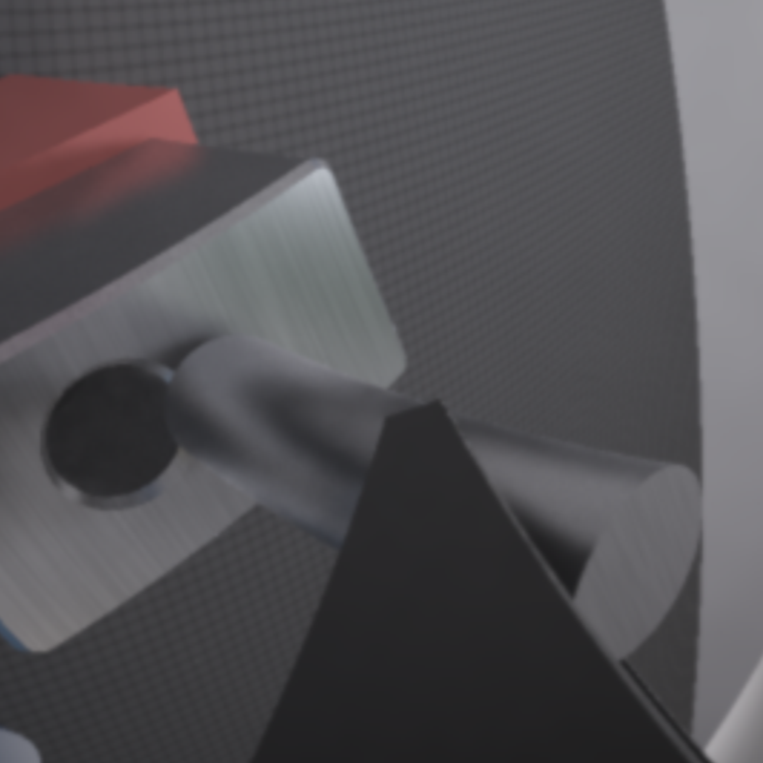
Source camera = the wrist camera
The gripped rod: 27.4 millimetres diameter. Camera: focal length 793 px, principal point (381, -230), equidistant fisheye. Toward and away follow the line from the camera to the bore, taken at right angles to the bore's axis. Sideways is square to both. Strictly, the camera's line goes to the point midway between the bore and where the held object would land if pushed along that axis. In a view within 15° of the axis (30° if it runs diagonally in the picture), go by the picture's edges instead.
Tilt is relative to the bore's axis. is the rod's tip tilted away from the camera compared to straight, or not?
yes

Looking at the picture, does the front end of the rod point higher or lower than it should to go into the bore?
higher

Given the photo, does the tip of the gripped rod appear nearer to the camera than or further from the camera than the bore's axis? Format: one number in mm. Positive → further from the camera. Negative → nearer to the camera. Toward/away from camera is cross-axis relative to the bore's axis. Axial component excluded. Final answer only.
12.6

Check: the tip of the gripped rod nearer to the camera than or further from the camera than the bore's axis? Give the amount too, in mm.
Further, 12.6 mm

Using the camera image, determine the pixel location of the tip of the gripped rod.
(231, 400)

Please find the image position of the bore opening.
(123, 436)

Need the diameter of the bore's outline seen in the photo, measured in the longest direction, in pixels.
145 px

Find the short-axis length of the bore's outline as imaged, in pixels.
127 px

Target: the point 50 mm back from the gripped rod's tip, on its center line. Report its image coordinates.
(425, 495)

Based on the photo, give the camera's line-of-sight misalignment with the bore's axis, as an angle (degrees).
37°

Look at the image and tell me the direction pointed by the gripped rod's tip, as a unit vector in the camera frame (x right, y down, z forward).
[-0.66, 0.31, 0.69]

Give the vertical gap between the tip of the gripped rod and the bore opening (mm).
4.2 mm

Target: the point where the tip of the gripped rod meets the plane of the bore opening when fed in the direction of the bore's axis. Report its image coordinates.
(218, 393)

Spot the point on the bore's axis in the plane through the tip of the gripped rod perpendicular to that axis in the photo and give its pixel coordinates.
(135, 445)

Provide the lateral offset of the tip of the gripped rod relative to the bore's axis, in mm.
21.1 mm
